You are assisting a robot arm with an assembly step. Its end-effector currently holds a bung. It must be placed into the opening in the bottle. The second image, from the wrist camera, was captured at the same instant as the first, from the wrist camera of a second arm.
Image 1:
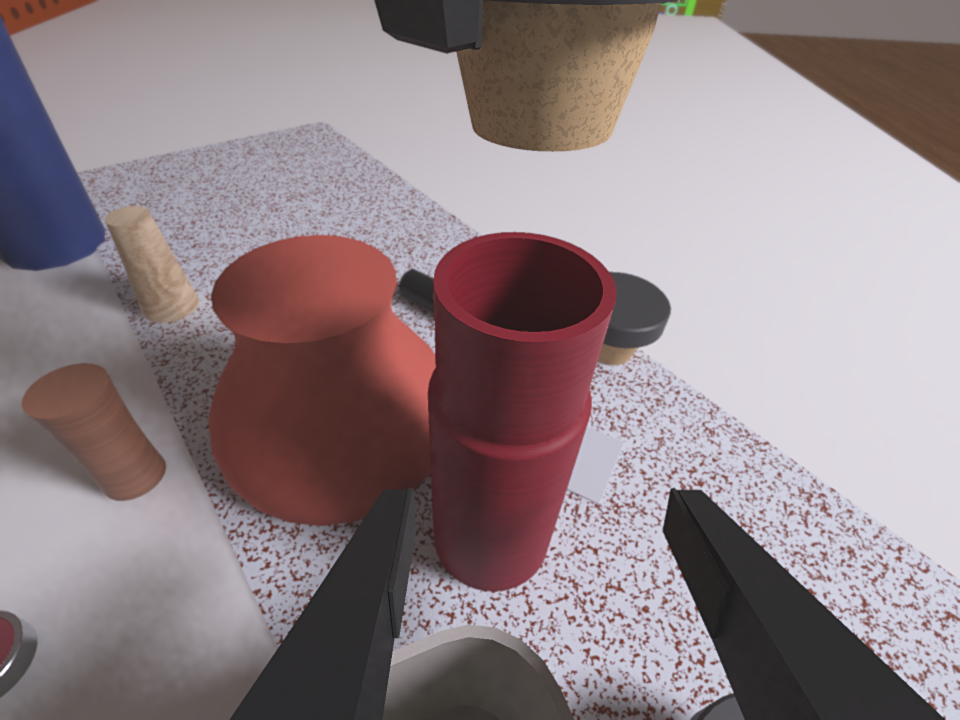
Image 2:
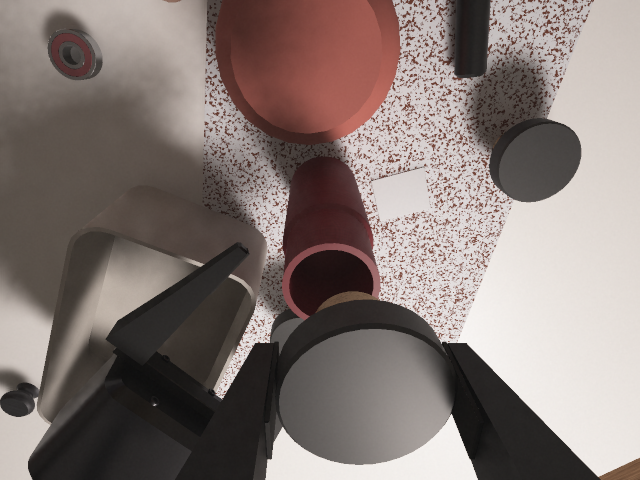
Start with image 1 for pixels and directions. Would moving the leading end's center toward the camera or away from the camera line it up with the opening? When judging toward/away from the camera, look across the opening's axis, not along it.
Toward
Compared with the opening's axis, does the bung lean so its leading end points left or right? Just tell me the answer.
Right
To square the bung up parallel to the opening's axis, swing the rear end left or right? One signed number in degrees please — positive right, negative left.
2
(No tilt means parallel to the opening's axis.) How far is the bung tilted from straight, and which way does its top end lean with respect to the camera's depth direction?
4 degrees, top end away from the camera
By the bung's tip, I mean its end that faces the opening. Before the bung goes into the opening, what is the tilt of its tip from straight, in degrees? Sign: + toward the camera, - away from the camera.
+4°
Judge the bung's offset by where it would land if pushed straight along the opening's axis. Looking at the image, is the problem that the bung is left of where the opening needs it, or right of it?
It's left of it.
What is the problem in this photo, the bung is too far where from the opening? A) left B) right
A
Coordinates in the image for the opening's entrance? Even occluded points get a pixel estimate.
(524, 279)
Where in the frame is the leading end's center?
(541, 127)
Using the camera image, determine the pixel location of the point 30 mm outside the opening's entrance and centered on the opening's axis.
(542, 143)
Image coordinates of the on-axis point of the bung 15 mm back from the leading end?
(549, 34)
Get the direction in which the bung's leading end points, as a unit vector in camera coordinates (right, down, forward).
[-0.01, 0.76, 0.66]
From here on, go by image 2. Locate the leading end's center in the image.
(351, 325)
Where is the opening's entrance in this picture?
(331, 287)
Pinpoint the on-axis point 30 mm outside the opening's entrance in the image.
(335, 335)
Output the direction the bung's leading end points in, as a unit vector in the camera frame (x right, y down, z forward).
[-0.03, -0.39, 0.92]
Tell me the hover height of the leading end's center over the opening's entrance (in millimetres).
30.1 mm
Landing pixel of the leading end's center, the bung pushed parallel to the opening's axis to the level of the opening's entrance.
(344, 277)
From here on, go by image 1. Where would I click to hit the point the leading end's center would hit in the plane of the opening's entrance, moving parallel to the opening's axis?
(524, 262)
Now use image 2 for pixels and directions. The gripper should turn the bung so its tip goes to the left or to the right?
So the tip goes to the right.
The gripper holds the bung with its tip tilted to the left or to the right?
The tip is tilted to the left.
